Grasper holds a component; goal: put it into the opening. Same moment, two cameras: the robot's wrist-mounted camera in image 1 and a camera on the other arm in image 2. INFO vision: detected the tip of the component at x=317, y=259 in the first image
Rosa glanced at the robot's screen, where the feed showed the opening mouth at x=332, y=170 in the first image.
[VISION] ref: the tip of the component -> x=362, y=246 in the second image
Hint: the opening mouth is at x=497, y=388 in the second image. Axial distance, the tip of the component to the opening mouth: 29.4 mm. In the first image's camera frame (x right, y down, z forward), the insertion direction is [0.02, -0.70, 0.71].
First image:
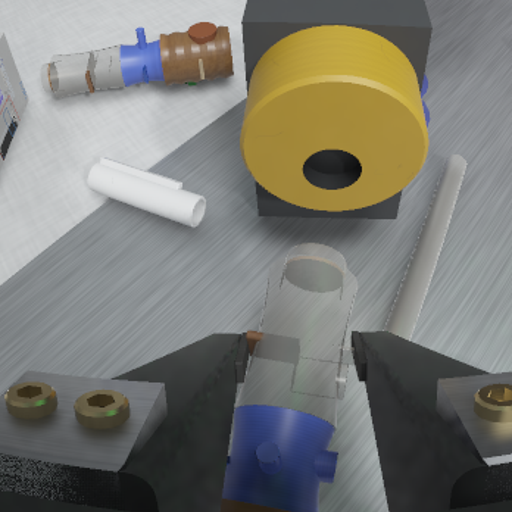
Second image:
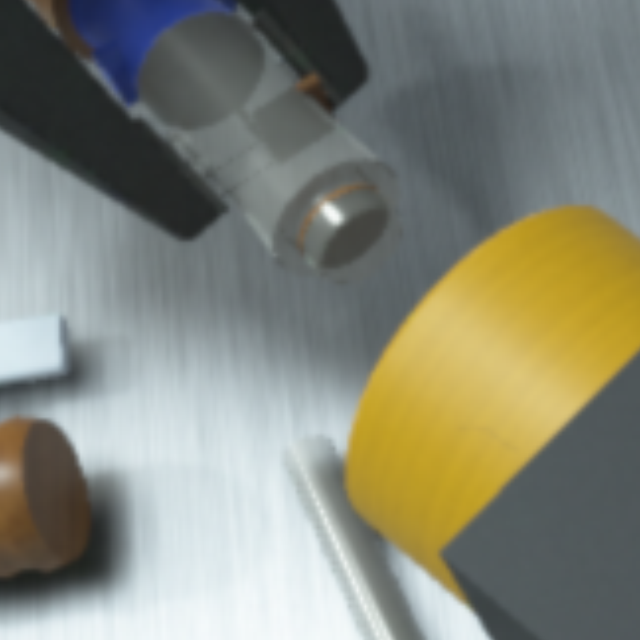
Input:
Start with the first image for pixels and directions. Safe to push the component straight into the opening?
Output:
Not yet. Tilt the component's rear end 8 deg to the right, pivoting on its leading end. Move the component 3.6 mm to the right. Then slide it straight in.
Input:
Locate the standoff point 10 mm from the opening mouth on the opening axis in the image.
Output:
x=332, y=198
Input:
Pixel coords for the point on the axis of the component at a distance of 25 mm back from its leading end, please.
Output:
x=297, y=356
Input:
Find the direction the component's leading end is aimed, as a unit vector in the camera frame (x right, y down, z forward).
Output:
[0.16, -0.69, 0.70]
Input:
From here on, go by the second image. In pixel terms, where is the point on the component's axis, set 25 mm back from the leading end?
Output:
x=261, y=135
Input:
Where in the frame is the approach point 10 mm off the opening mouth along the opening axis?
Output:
x=444, y=345
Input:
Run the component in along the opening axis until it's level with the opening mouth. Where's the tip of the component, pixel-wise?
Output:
x=515, y=368
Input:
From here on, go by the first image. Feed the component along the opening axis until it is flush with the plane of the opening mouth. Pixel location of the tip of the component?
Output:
x=318, y=168
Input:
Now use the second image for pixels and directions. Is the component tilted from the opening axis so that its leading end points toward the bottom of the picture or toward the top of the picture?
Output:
down
